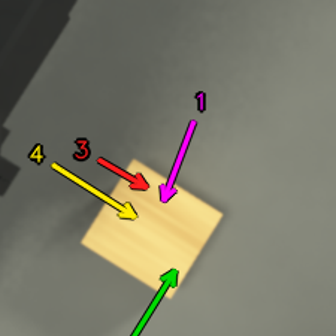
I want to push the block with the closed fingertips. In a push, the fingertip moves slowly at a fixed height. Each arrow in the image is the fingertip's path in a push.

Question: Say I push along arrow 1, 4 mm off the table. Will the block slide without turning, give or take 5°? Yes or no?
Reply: Yes
